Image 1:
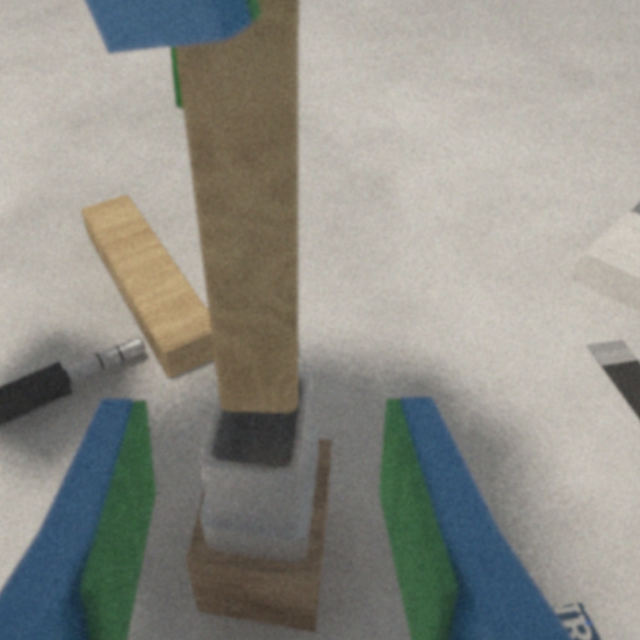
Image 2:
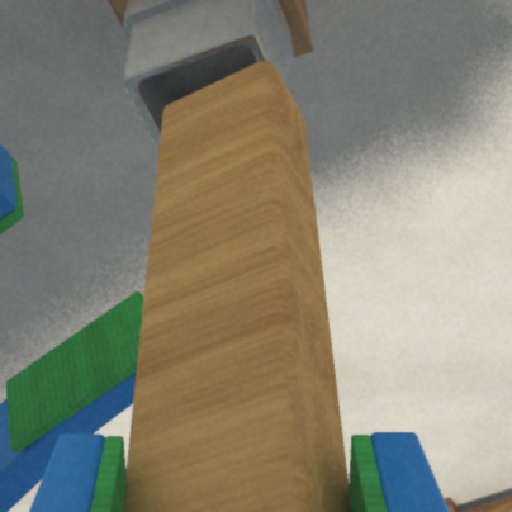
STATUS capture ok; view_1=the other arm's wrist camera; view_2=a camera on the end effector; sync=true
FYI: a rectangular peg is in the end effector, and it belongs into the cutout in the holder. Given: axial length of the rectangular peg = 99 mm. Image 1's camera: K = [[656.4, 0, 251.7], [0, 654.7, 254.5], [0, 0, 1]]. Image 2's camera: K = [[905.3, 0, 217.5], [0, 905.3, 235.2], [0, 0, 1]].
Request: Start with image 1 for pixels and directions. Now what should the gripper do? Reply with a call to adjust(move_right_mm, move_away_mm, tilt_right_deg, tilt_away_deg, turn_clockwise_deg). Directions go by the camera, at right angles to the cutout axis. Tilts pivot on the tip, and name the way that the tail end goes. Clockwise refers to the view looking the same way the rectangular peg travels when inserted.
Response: adjust(-1.1, -5.5, 0, 0, 6)
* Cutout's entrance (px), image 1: (258, 414)
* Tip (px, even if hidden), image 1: (261, 372)
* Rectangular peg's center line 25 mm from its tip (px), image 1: (256, 291)
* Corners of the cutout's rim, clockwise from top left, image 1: (231, 369), (303, 377), (289, 467), (209, 456)
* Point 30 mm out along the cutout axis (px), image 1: (253, 322)
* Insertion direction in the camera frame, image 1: [0.04, 0.76, 0.65]
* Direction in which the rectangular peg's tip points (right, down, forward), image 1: [0.04, 0.76, 0.65]
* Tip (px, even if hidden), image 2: (233, 113)
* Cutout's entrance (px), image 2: (207, 101)
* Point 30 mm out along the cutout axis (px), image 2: (204, 192)
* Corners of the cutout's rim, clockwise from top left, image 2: (134, 85), (248, 44), (279, 116), (169, 153)
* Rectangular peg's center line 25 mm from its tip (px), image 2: (234, 193)
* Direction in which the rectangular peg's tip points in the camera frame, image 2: [0.01, -0.64, 0.77]
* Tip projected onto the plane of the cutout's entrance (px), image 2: (233, 91)
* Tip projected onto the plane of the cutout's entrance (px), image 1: (262, 394)
